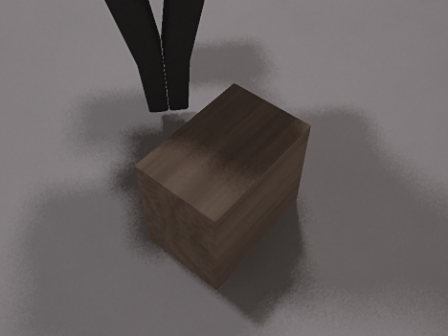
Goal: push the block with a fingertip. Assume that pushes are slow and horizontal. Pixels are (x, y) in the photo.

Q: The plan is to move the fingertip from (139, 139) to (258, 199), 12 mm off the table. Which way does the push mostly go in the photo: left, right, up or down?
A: right

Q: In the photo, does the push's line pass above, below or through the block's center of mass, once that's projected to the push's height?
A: Above it

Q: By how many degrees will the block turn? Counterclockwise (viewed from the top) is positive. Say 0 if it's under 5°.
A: -42
